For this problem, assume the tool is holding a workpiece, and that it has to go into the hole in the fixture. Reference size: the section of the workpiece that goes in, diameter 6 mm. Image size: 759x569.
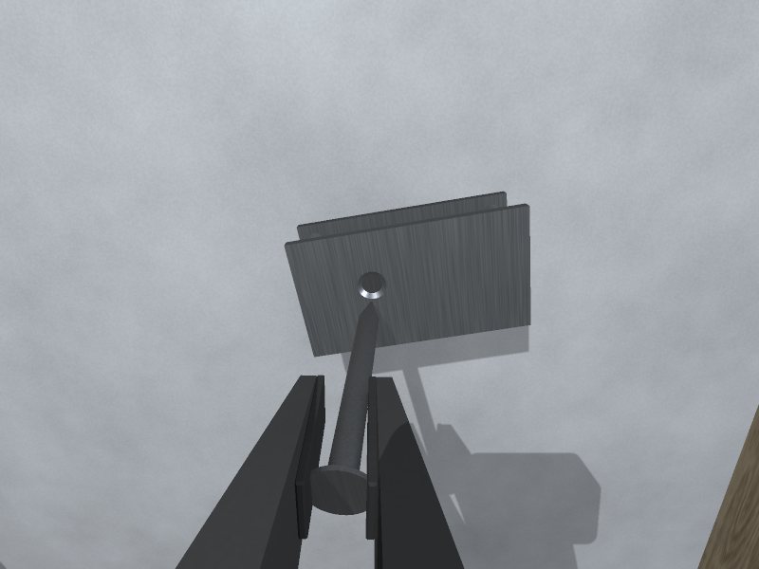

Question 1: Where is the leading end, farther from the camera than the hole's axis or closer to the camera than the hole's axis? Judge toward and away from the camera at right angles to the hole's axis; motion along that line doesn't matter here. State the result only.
farther
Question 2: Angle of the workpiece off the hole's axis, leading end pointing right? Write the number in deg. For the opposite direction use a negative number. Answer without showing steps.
+5
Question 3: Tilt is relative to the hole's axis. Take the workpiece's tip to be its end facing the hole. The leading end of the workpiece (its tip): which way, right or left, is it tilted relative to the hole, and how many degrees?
Right, 5°
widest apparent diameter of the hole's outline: 21 px
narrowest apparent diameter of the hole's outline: 19 px
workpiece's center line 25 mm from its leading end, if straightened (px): (371, 346)
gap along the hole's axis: 3 mm
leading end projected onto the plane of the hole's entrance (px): (371, 298)
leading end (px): (371, 302)
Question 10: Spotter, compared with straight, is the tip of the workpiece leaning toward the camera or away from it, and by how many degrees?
Toward the camera, 7°
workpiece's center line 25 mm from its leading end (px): (362, 356)
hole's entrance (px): (372, 285)
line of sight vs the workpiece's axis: 34°
